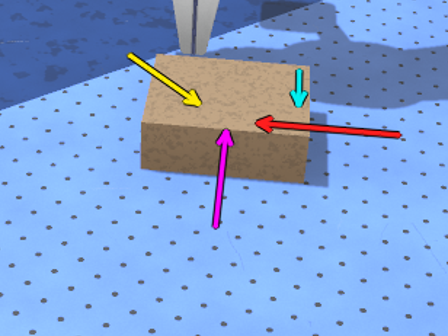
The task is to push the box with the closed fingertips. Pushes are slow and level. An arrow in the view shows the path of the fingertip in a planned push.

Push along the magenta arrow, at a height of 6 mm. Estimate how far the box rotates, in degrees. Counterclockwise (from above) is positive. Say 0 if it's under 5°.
0
